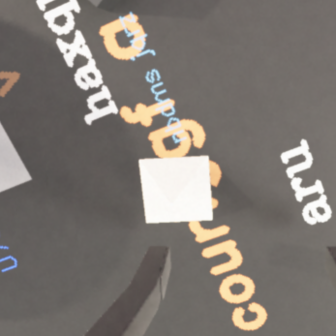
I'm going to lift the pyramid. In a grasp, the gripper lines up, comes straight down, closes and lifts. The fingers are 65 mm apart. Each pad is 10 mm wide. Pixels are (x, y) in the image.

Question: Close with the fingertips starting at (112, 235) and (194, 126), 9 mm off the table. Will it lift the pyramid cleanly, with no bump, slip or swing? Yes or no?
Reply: No
